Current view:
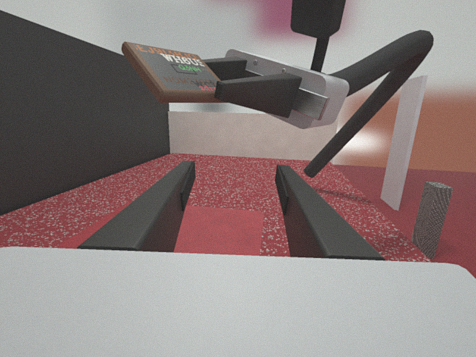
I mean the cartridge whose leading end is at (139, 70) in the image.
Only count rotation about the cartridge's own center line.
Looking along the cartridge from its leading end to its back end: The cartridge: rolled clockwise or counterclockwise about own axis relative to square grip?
clockwise

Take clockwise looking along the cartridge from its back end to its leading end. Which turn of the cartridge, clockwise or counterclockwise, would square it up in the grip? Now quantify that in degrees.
clockwise, 21 deg

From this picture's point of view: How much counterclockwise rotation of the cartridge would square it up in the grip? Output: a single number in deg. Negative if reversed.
+21

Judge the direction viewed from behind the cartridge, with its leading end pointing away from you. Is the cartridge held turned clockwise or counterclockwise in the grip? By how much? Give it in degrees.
counterclockwise, 21 deg
